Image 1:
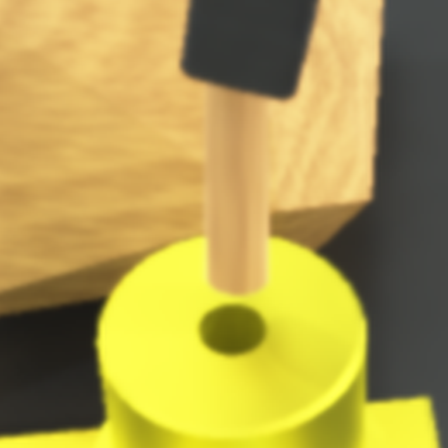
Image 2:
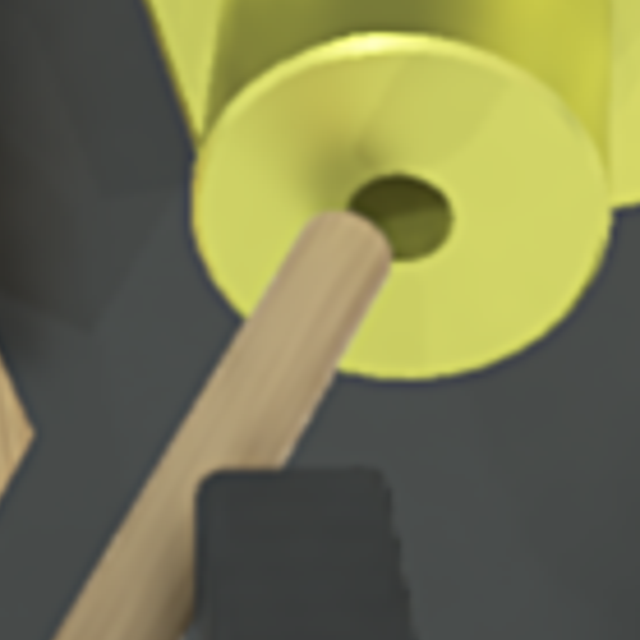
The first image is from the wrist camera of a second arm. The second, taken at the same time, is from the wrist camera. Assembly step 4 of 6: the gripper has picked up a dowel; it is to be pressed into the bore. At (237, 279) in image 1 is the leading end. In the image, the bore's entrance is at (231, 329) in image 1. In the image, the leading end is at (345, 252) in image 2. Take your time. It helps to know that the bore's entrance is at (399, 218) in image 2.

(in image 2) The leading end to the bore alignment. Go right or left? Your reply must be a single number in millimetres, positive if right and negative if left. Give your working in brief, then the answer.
Leading end at (345, 252), bore at (399, 218)
Gap along the axis ≈ 2.8 mm
Pushed straight in, it lands at (348, 215)
Its miss has a component of 51.1 px left
Scale that way ≈ 22.18 px/mm
Offset = 51.1 / 22.18 = 2.3 mm
Final answer: 2.3
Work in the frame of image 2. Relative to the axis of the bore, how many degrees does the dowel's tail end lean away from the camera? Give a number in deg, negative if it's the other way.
2
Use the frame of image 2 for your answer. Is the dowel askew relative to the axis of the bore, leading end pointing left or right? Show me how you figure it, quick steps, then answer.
Leading end at (345, 252)
20 mm back along its center line: (182, 531)
If it were straight, that would be at (318, 546)
The difference has a component of 137.0 px left
At about 24.37 px/mm, that's 137.0 / 24.37 = 5.6 mm
Its tail end leans asin(5.6 / 20) = 16° that way, so its leading end points right
Final answer: Right
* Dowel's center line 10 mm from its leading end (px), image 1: (237, 154)
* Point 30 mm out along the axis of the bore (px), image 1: (212, 13)
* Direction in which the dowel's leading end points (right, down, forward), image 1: [-0.04, 0.80, 0.60]
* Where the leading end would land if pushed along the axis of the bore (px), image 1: (238, 305)
